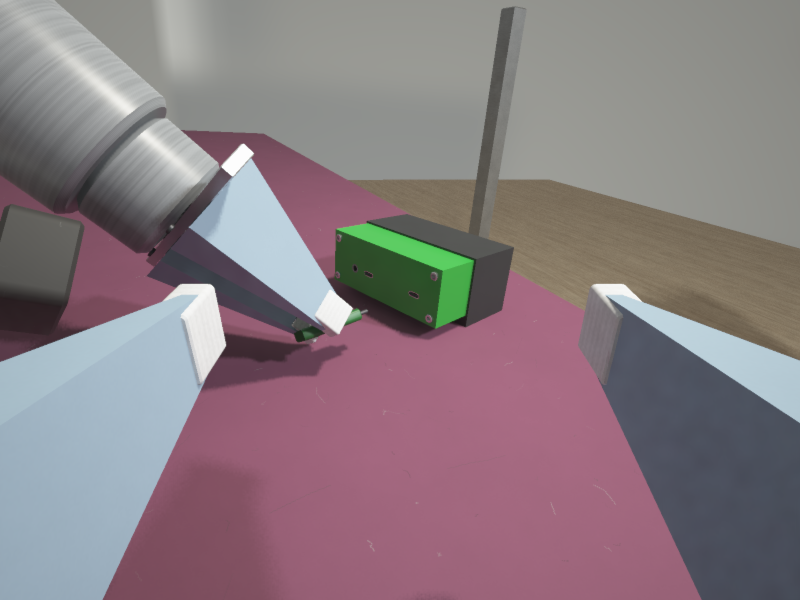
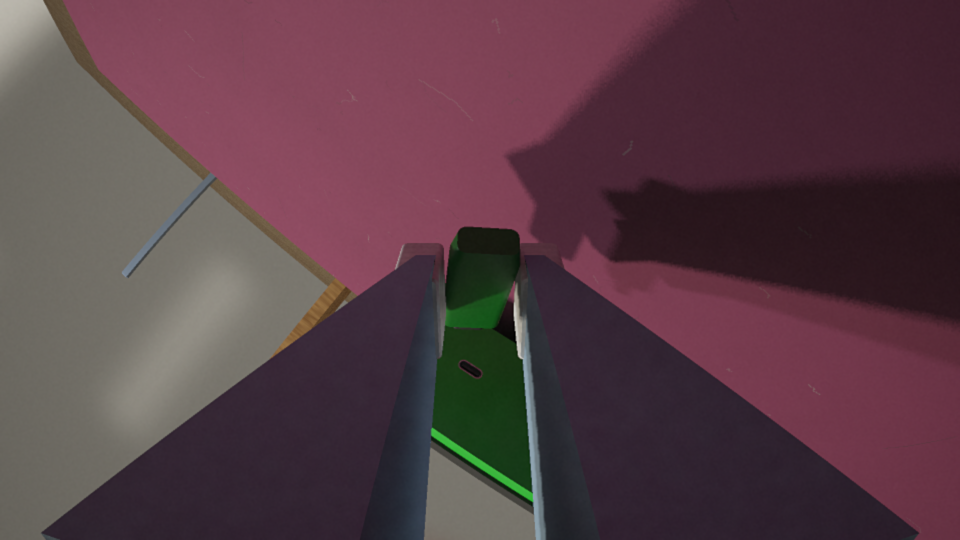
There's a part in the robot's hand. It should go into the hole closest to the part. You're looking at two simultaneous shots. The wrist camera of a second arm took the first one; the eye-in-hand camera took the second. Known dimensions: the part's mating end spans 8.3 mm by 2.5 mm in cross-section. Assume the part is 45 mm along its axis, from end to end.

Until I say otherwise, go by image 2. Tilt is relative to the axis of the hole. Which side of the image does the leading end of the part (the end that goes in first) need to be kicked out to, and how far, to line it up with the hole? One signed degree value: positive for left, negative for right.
-6°
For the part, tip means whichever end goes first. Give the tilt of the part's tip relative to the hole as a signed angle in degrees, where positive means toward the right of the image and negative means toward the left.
-6°
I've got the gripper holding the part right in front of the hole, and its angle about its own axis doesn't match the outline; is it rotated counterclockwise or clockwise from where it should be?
It's rotated 34° counterclockwise from where it should be.
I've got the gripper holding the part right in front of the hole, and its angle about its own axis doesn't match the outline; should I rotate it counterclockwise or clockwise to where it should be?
Rotate it 34° clockwise.
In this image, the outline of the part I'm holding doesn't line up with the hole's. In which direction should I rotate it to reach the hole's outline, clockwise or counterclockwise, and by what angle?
Clockwise, 34°.
